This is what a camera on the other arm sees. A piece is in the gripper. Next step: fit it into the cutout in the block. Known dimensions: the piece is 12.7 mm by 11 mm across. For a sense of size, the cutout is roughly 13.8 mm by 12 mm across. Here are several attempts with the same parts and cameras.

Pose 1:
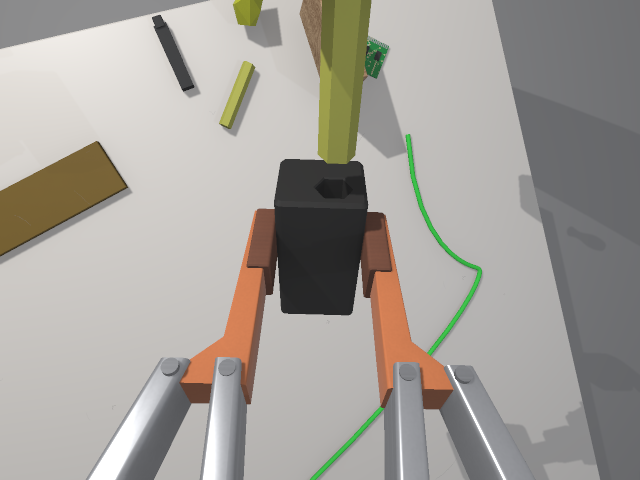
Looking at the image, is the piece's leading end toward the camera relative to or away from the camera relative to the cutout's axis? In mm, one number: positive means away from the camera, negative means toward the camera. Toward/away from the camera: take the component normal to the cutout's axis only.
0

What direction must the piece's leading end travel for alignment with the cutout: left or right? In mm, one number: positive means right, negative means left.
0
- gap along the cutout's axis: 13 mm

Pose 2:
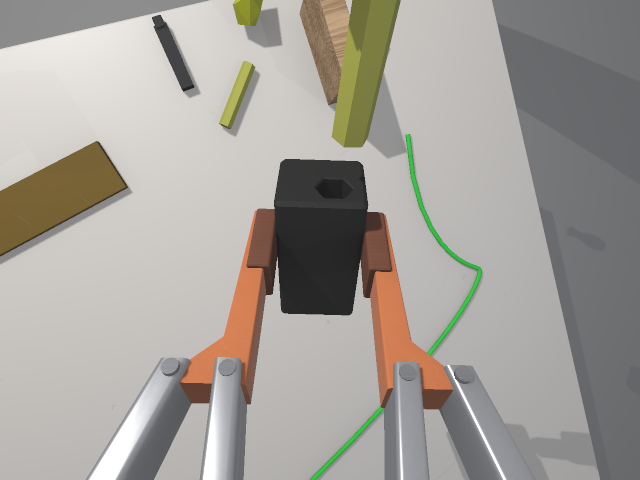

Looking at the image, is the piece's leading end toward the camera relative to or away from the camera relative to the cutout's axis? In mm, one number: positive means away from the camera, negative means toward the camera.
+5

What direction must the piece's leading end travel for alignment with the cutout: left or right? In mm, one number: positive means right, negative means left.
-4
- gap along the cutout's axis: 18 mm

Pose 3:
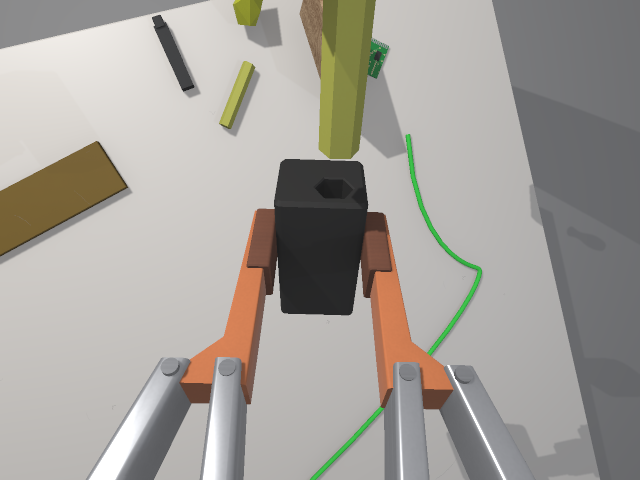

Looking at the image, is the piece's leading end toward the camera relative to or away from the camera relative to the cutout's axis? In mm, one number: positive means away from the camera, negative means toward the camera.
-7

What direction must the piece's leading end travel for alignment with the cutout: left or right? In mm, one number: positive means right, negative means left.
-1
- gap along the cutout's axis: 20 mm

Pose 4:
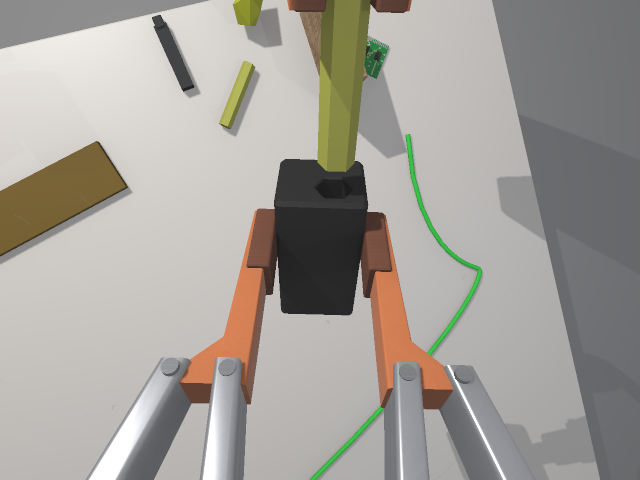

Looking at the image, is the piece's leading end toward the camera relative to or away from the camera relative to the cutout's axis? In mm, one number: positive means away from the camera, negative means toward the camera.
0

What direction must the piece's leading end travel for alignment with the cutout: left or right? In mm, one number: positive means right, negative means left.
0
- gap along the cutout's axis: 10 mm

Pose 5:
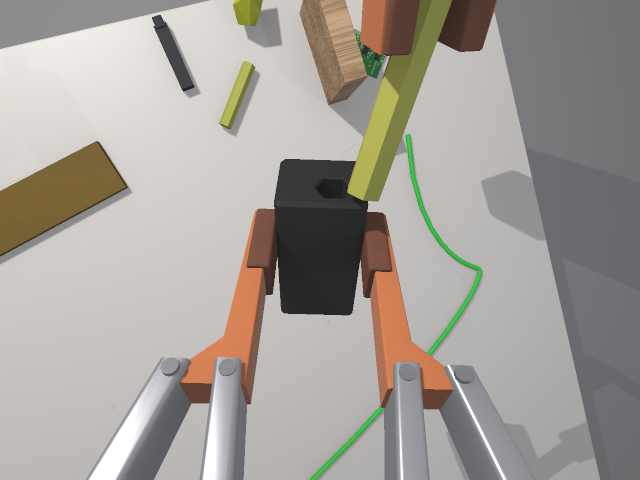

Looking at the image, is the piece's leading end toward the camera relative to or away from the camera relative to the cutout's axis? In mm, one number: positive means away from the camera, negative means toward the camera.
-6

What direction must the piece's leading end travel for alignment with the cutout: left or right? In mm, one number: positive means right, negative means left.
-10
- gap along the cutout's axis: 2 mm

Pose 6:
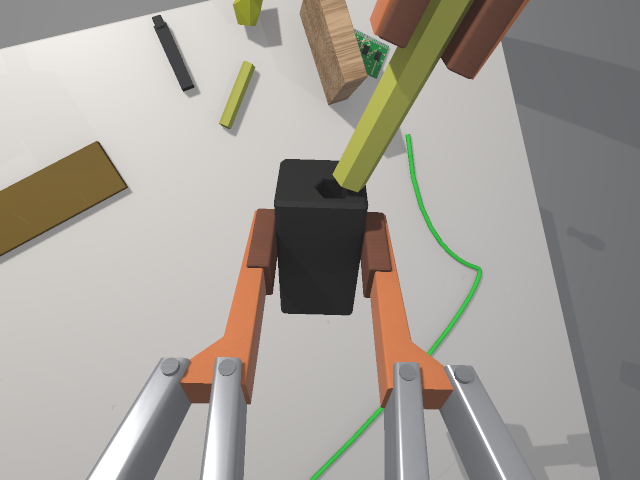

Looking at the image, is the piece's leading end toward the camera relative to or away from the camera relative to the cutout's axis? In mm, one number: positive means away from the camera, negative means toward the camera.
+1

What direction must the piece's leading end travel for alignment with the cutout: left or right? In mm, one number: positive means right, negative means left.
-5
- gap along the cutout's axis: 3 mm

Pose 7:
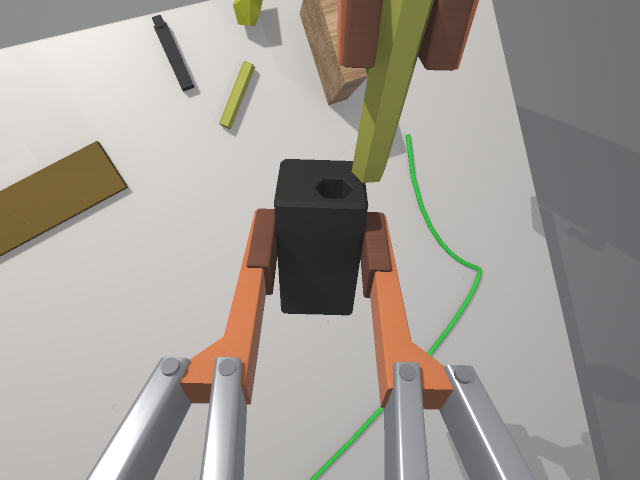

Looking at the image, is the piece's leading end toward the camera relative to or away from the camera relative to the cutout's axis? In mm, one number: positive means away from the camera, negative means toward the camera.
+9

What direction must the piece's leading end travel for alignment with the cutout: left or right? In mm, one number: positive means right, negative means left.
-12
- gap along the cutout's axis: 3 mm

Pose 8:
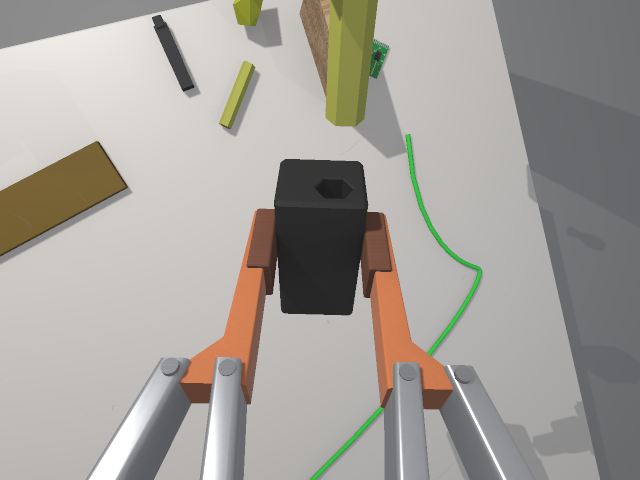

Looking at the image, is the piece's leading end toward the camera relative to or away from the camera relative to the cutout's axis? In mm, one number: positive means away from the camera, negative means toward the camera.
+4

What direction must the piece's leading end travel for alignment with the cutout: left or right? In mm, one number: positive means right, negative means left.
-2
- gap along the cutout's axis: 24 mm
